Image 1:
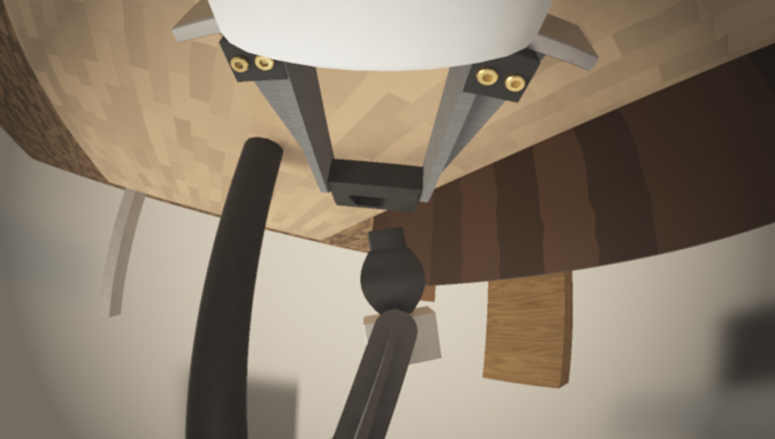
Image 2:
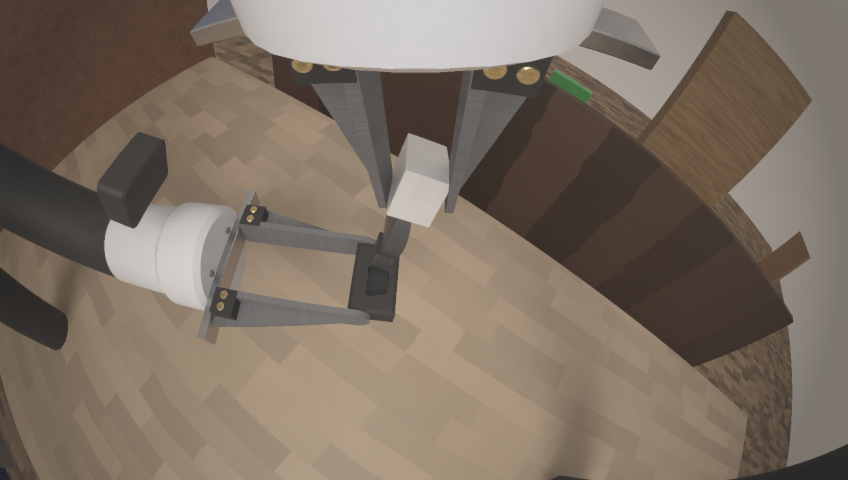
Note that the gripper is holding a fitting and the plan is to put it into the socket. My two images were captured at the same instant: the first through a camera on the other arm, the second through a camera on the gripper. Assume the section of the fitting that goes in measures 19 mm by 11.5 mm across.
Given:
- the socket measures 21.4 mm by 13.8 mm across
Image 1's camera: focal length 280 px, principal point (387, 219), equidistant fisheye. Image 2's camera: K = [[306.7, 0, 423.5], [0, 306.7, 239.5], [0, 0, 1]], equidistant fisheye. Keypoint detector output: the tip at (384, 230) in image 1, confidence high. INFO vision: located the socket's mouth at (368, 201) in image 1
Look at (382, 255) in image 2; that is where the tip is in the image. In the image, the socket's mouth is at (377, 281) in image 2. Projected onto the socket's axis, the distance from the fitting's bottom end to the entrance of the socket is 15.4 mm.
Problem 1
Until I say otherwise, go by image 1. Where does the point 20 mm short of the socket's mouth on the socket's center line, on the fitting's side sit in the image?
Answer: (364, 236)

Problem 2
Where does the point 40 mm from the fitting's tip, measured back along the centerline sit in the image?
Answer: (395, 303)

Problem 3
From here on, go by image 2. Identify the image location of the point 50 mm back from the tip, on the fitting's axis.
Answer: (411, 192)

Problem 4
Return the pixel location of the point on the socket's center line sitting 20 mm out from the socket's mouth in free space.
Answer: (380, 267)

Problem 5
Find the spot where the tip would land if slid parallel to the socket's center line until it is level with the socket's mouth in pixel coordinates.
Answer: (380, 267)

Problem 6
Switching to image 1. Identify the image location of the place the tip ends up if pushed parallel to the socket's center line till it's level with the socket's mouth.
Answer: (387, 203)

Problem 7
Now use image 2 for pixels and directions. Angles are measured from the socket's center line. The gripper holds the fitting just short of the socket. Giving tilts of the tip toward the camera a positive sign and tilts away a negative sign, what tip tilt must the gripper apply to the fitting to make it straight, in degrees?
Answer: -15°

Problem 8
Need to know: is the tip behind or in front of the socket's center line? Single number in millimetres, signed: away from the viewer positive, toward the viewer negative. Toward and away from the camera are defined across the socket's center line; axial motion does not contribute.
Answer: 10

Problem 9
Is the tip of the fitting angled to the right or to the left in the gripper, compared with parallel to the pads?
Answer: Left

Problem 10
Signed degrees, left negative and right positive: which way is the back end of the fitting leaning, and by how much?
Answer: +10°

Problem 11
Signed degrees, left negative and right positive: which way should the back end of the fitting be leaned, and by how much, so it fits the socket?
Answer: -10°

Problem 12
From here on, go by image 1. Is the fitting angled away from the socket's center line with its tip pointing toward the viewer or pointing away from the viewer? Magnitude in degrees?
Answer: Toward, 11°
